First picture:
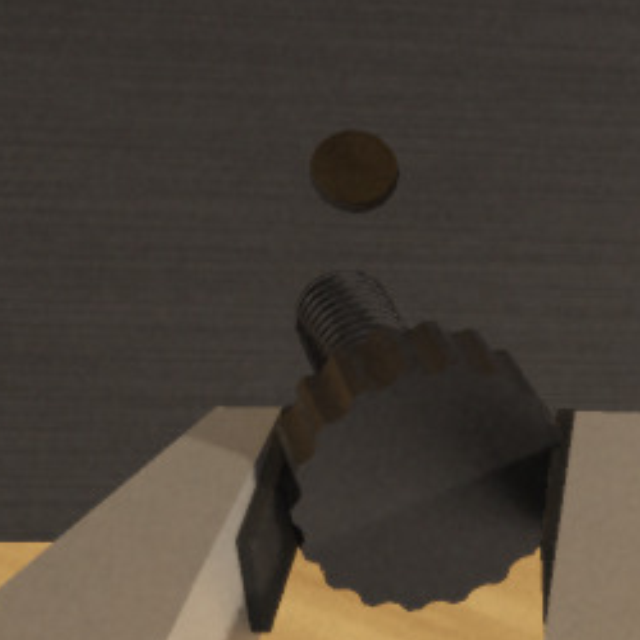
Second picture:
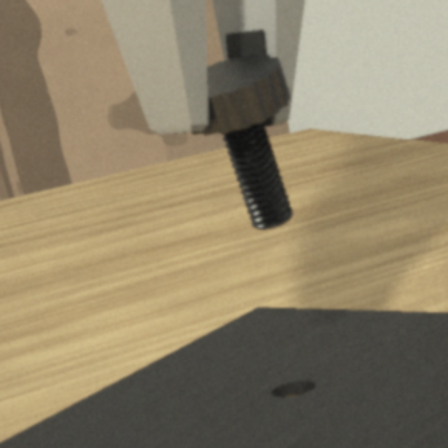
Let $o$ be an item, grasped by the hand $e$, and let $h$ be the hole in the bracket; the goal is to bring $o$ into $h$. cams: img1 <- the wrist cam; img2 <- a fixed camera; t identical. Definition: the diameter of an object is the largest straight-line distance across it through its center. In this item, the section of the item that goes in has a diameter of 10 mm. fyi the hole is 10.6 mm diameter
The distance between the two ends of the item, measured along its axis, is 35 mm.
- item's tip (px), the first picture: (341, 313)
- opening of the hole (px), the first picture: (354, 172)
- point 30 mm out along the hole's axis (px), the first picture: (354, 286)
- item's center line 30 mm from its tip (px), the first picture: (419, 465)
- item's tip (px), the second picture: (273, 220)
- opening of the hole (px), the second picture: (293, 388)
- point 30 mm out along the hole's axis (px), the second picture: (270, 266)
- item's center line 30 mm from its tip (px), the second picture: (232, 96)
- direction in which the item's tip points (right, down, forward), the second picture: [0.21, 0.84, 0.51]
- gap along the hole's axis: 40.6 mm
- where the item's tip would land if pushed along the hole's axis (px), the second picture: (304, 387)
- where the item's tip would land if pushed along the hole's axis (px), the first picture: (344, 152)

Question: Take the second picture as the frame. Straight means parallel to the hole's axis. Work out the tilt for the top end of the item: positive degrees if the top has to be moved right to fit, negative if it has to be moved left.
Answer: +7.0°

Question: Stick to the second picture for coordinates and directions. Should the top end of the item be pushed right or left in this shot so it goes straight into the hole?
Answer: Right.

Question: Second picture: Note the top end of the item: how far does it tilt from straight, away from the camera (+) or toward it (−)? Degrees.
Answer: -11.3°

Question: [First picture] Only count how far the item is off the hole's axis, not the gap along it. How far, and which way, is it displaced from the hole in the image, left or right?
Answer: 1.2 mm left

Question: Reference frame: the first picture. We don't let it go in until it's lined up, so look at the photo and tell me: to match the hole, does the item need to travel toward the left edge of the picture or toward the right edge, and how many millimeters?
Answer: Toward the right edge, 1.2 mm
